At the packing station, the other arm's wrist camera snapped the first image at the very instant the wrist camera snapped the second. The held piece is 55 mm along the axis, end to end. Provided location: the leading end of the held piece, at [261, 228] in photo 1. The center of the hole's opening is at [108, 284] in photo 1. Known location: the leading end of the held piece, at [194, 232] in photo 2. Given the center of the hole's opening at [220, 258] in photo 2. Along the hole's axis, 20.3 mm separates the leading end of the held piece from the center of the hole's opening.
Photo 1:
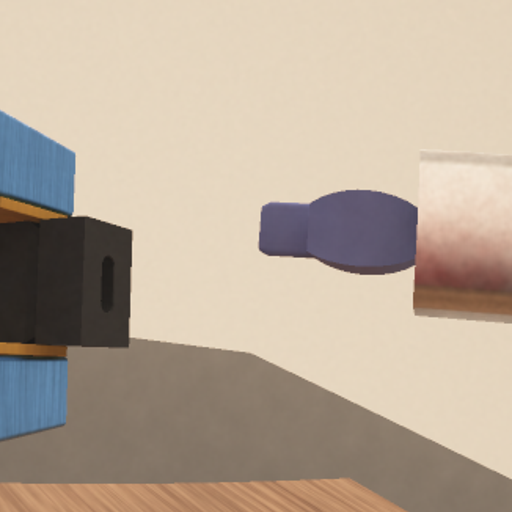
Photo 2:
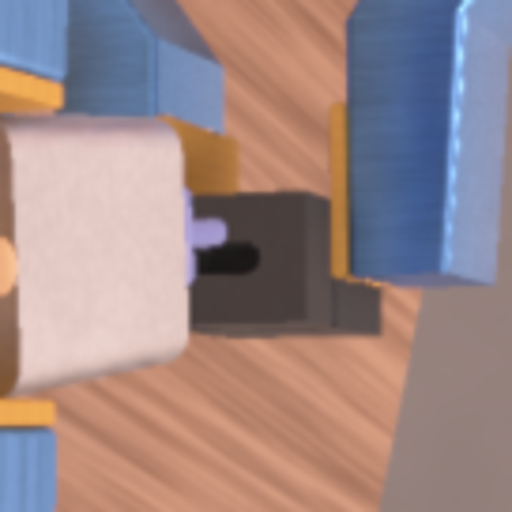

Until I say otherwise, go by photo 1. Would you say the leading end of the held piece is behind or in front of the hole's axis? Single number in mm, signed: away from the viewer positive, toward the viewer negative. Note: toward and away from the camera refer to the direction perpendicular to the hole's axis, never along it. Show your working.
Photo 1: tip at [261, 228], hole at [108, 284]
Photo 2: tip at [194, 232], hole at [220, 258]
Let g be the gap along the axis, d the offset away from photo 1's camera, and s the offset downward in photo 1
s ≈ -6.0 mm
In photo 1 it looks 17.6 mm out along the axis: 0.85 g + 0.53 d + 0.02 s = 17.6
In photo 2 it looks -1.5 mm across the axis (down is positive): 0.92 d + 0.39 s = -1.5
Solving: g = 20.3 mm, d = 0.9 mm
=> +0.9
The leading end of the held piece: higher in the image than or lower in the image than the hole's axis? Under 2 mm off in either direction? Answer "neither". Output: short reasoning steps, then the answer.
Tip at [261, 228], hole at [108, 284]
Gap along the axis ≈ 20.3 mm
Pushed straight in, it lands at [109, 236]
Its miss has a component of 47.5 px toward the top of the picture
Scale that way ≈ 7.96 px/mm
Offset = 47.5 / 7.96 = 6.0 mm
=> higher
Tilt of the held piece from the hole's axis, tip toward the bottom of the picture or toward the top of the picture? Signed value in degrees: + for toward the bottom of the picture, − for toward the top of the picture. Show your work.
Tip at [261, 228]
20 mm back along its center line: [437, 238]
If it were straight, that would be at [436, 221]
The difference has a component of 16.5 px toward the bottom of the picture
At about 9.37 px/mm, that's 16.5 / 9.37 = 1.8 mm
Its back end leans asin(1.8 / 20) = 5° that way, so its tip points toward the top of the picture
=> -5
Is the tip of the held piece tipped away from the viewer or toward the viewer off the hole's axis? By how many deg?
toward, 7°
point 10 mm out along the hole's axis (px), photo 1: [179, 282]
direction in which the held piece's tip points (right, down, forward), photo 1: [-0.92, -0.08, 0.39]
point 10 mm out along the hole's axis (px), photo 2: [174, 247]
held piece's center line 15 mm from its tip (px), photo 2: [96, 241]
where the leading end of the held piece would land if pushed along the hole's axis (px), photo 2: [286, 256]
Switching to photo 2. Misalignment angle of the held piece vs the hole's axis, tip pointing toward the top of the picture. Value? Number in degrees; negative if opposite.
+9
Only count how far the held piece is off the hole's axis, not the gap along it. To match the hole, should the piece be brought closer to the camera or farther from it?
Farther
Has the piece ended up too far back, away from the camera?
No
